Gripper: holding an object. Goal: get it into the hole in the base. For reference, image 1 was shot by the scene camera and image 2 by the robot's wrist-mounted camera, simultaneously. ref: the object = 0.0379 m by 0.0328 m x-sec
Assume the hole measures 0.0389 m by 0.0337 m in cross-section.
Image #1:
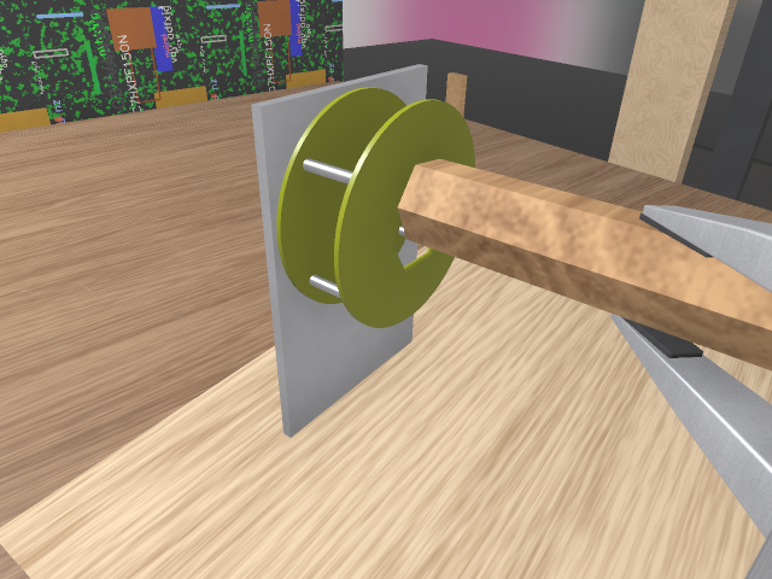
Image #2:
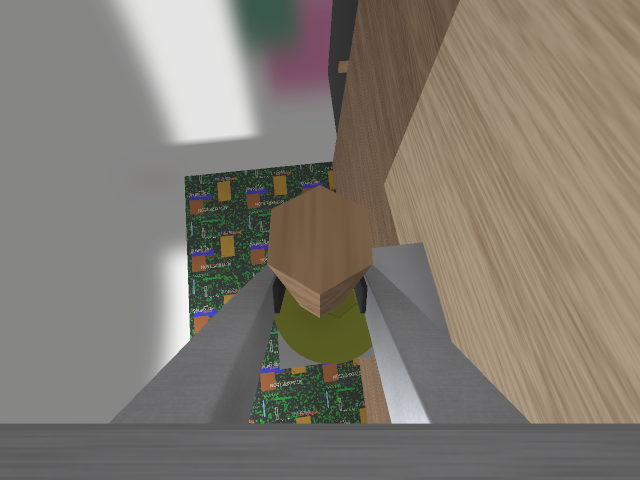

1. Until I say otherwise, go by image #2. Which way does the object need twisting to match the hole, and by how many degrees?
Counterclockwise, 7°
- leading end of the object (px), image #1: (423, 199)
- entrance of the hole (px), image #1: (420, 228)
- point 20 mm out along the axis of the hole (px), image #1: (458, 241)
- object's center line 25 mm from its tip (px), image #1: (473, 214)
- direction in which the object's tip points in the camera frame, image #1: [-0.79, -0.34, 0.51]
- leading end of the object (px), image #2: (320, 295)
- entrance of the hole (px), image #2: (335, 294)
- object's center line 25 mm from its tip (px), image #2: (320, 291)
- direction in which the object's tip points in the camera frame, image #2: [0.00, 0.35, 0.94]
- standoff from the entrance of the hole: 0 mm
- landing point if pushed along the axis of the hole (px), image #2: (320, 295)
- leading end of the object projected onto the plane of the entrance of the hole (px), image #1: (422, 199)
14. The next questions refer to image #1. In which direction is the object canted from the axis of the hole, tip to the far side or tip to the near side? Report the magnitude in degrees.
0°
